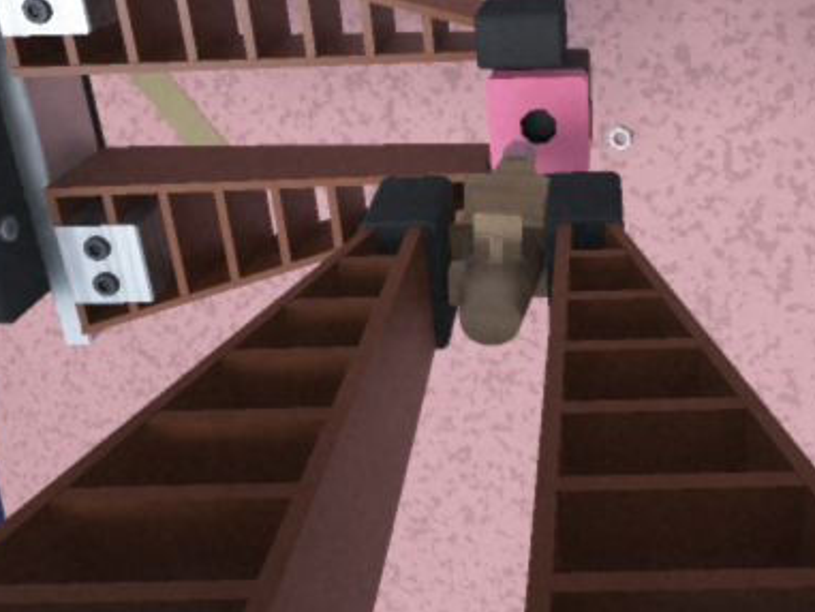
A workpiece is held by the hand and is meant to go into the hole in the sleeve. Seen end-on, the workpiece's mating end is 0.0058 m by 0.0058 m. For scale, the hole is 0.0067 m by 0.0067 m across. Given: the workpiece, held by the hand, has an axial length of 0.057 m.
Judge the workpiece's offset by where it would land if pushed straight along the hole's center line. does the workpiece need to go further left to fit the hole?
no
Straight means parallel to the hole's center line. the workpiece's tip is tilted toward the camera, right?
yes
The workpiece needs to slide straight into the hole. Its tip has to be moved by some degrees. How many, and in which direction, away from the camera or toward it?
1.9 degrees, away from the camera.
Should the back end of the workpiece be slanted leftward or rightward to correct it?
It should be slanted leftward.
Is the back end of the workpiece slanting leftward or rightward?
It slants rightward.
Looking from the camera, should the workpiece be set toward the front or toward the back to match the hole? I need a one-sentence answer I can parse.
It should be set toward the front.
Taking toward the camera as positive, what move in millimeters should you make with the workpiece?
3 mm
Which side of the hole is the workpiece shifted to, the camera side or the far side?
The far side, 3 mm.
